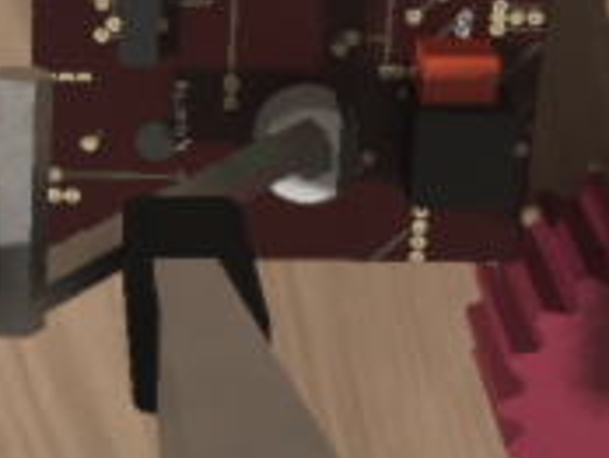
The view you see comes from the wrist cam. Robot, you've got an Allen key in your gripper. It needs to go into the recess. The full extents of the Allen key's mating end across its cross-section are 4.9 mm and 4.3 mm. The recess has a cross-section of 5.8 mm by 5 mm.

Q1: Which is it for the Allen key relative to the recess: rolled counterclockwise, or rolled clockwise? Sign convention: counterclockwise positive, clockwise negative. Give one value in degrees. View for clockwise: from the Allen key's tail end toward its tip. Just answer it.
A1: 0
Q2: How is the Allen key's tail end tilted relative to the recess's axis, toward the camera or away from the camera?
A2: toward
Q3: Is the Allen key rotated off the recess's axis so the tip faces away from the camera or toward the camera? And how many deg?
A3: away, 15°
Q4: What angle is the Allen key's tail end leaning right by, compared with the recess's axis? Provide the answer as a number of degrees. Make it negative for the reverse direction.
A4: -29
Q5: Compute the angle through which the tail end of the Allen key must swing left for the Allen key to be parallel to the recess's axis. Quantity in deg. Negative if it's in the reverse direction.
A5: -29
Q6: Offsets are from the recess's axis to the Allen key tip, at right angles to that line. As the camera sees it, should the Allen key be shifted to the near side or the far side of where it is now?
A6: the far side
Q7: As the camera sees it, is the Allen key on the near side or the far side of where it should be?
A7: the near side
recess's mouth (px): (310, 157)
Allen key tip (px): (309, 139)
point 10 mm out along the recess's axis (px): (319, 197)
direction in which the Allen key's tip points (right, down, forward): [0.55, -0.25, 0.80]
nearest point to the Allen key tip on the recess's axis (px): (313, 172)
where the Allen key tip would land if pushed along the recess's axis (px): (305, 124)
